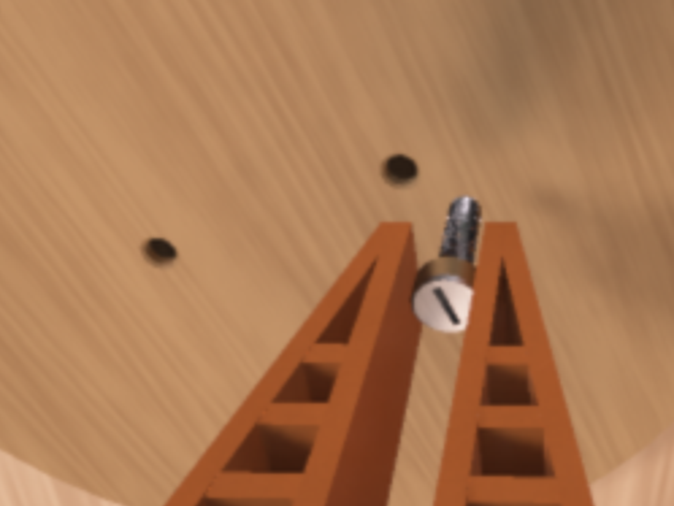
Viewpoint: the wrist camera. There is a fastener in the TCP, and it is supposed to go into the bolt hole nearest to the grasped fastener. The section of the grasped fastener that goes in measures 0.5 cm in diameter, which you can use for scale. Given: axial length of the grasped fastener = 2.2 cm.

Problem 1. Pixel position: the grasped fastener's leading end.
(465, 209)
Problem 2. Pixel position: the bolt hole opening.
(400, 171)
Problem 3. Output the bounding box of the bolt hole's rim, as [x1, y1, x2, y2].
[383, 156, 418, 186]
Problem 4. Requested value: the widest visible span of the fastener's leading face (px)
33 px
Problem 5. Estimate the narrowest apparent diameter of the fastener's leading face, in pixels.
27 px
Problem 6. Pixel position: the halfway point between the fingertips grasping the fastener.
(453, 270)
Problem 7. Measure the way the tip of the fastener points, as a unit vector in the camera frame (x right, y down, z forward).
[0.04, -0.62, 0.79]
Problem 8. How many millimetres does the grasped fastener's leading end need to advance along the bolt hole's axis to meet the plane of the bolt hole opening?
11.8 mm
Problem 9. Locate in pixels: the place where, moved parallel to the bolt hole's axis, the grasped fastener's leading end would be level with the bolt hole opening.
(474, 170)
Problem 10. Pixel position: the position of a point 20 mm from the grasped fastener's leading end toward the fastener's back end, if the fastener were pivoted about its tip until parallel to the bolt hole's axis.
(447, 290)
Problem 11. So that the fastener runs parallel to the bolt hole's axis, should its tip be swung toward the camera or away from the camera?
away
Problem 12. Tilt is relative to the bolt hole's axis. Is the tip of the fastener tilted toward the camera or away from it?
toward
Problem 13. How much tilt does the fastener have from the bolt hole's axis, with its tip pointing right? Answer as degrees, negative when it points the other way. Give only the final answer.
-1
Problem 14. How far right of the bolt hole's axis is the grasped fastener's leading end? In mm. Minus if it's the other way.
10.9
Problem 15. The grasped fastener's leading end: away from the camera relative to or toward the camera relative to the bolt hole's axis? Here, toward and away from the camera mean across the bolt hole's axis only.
toward
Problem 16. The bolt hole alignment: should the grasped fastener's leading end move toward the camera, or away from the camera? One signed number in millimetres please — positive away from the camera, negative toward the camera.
4.1
